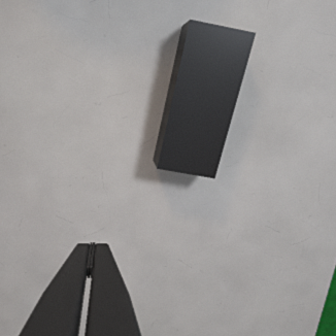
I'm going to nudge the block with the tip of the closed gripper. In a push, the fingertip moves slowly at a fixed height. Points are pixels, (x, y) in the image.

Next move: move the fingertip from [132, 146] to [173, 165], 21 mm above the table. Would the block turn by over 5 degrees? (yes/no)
yes
